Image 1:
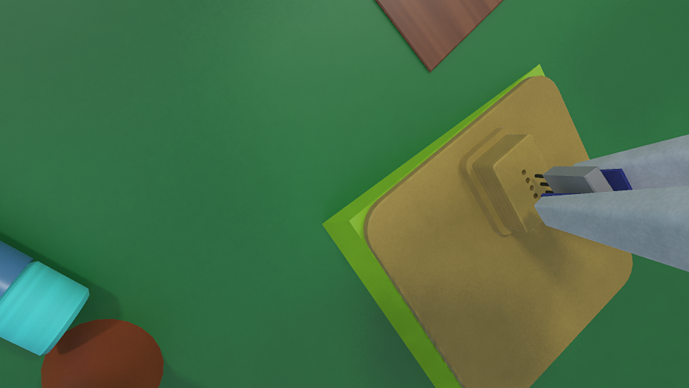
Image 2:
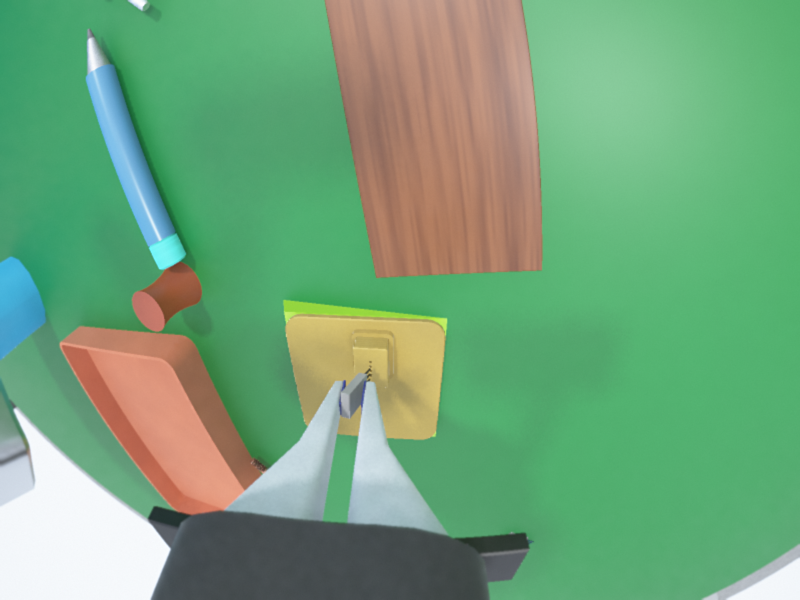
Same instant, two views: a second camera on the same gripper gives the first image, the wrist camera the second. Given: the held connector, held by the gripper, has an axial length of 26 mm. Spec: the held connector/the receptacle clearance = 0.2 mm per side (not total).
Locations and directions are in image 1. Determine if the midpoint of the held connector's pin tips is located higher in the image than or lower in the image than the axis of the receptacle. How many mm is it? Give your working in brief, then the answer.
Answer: Tip at (544, 188), receptacle at (530, 184)
Gap along the axis ≈ 4.4 mm
Pushed straight in, it lands at (531, 186)
Its miss has a component of 2.0 px toward the bottom of the picture
Scale that way ≈ 3.81 px/mm
Offset = 2.0 / 3.81 = 0.5 mm
=> 0.5 mm lower
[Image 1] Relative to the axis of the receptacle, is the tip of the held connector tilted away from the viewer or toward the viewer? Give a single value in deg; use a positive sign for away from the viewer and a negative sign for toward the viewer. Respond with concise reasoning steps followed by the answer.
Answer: If it were straight, the held connector would be seen about 46° from end-on
It's seen about 27° from end-on
Its back end leans 46 - 27 = 19° toward the viewer, so its tip points away from the viewer
=> 19
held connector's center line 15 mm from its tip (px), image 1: (576, 191)
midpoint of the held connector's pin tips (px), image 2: (369, 376)
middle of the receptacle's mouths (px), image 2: (370, 369)
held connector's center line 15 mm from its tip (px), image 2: (356, 393)
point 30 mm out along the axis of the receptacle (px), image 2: (361, 418)
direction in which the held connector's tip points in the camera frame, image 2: [0.30, -0.28, 0.91]
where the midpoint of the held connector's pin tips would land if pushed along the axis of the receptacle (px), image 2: (370, 370)
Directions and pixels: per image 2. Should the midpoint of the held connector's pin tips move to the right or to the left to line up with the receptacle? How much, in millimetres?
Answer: 0.2 mm left
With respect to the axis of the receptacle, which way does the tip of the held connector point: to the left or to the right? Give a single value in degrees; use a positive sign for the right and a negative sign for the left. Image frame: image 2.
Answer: 16
